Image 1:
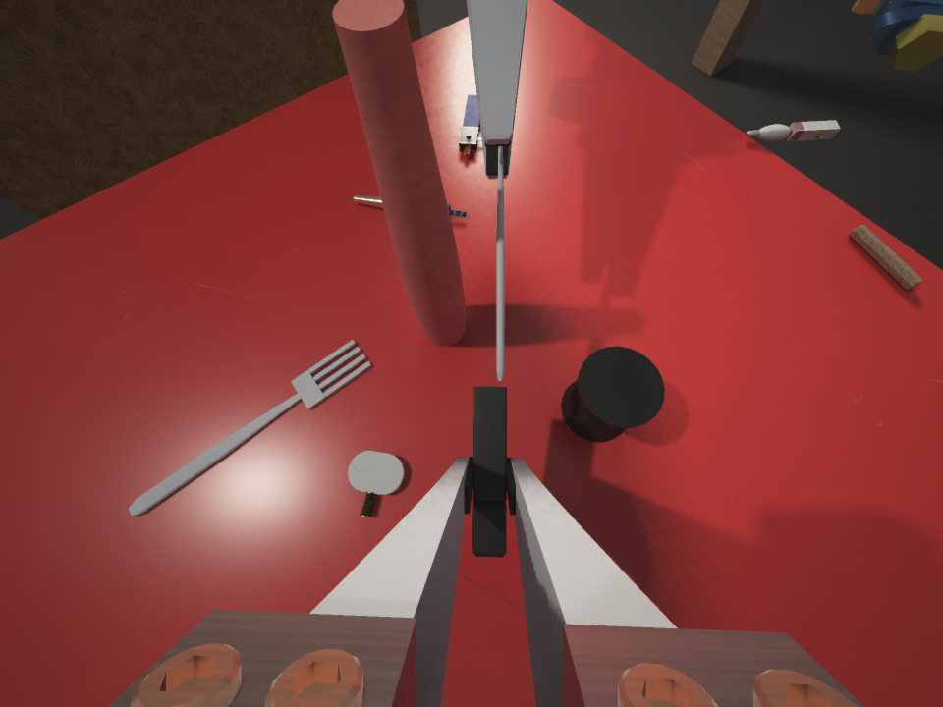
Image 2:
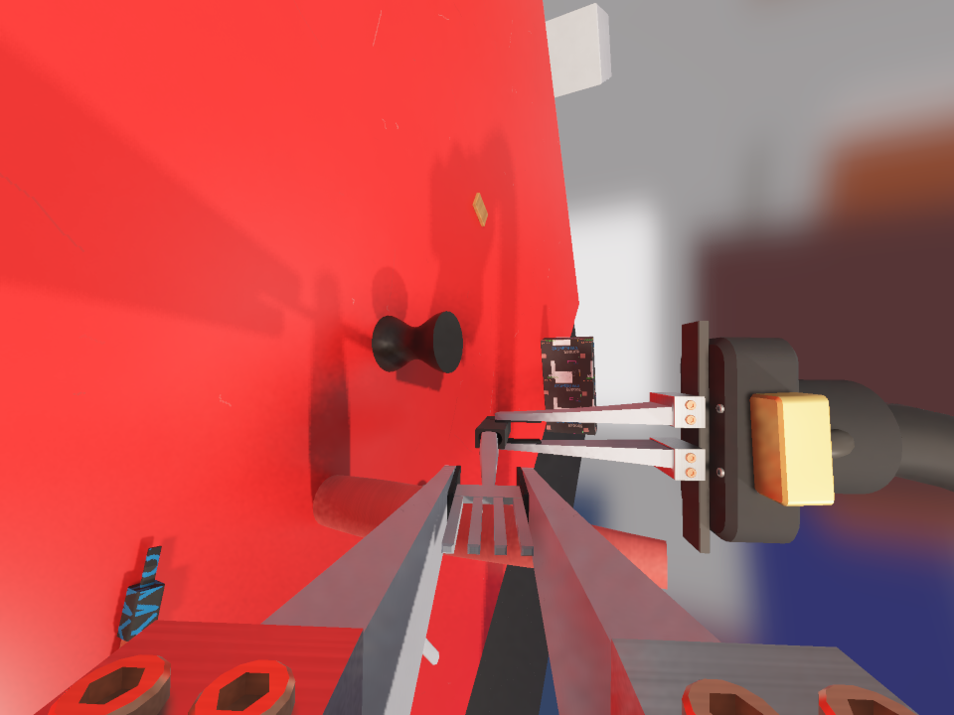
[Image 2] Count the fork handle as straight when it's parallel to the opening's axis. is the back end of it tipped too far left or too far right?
right
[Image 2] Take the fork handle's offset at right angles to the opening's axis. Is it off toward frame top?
Yes
